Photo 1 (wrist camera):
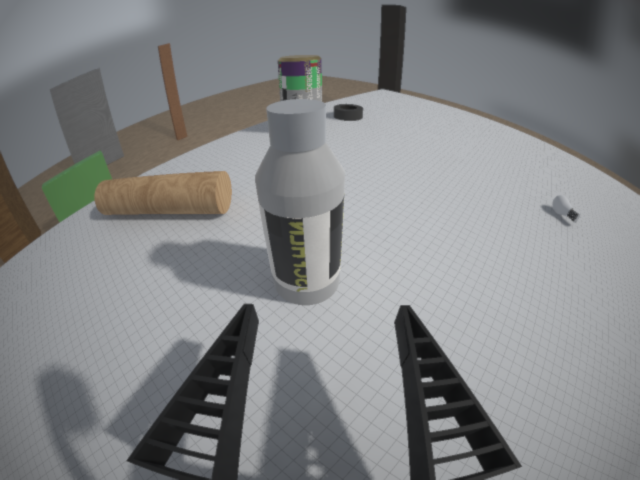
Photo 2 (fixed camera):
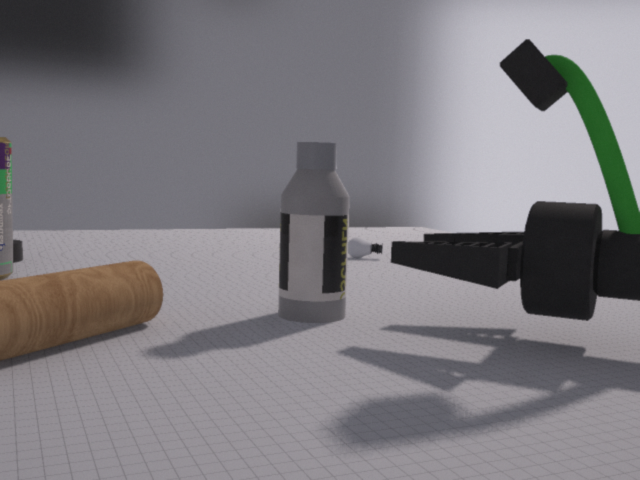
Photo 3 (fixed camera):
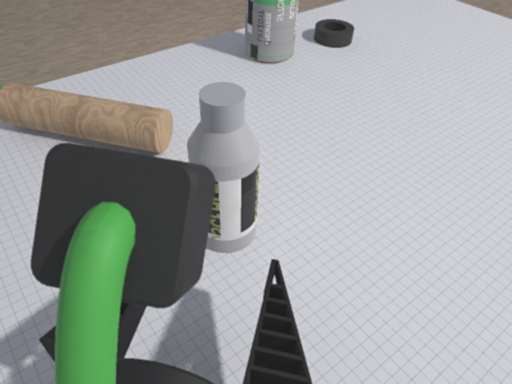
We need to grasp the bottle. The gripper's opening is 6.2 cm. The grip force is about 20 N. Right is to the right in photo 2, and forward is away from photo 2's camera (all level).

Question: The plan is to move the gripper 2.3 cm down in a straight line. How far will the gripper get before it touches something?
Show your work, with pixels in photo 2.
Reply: Path of the gripper's tip: (409, 247) to (407, 280)
Height above the table: 5.3 cm to 3.0 cm
After 1.7 cm, the body of the gripper hits the table at (553, 342).
Answer: About 1.7 cm
